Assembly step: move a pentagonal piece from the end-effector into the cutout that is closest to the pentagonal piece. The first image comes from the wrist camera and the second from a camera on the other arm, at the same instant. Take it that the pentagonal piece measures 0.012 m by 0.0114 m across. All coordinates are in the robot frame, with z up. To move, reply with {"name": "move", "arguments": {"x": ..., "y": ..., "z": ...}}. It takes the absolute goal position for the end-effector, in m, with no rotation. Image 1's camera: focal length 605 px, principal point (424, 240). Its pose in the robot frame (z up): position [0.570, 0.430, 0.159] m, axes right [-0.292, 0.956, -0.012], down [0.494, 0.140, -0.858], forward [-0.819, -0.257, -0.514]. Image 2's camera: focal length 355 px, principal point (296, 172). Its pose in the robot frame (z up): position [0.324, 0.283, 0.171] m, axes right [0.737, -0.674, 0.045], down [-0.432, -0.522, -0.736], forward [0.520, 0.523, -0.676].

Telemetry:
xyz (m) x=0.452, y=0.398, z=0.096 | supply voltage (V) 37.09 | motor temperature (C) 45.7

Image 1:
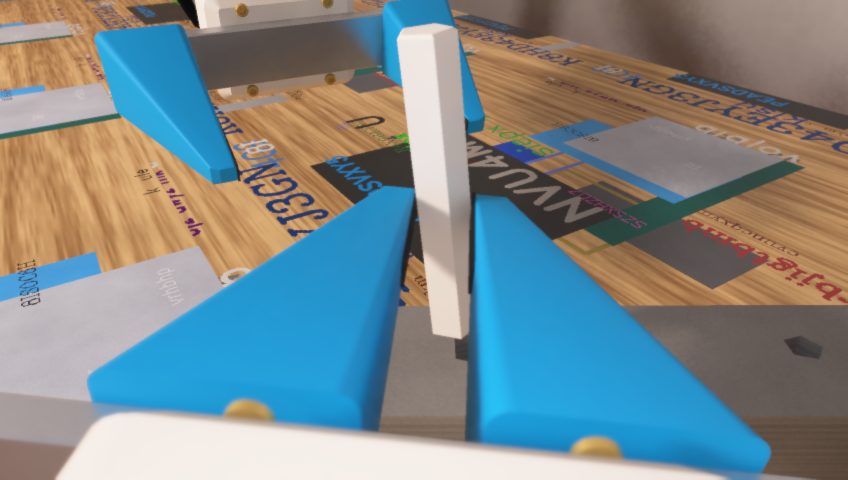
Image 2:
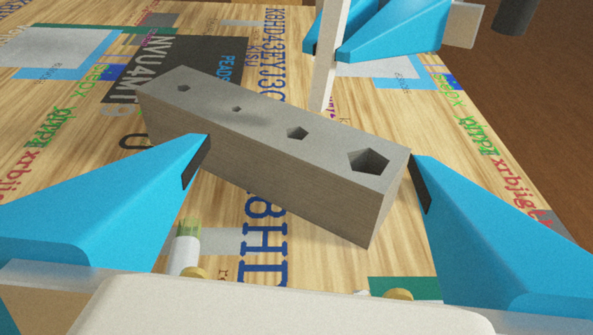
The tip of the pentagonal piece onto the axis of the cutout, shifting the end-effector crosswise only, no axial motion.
{"name": "move", "arguments": {"x": 0.441, "y": 0.402, "z": 0.096}}

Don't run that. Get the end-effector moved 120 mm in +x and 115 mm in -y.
{"name": "move", "arguments": {"x": 0.572, "y": 0.283, "z": 0.096}}
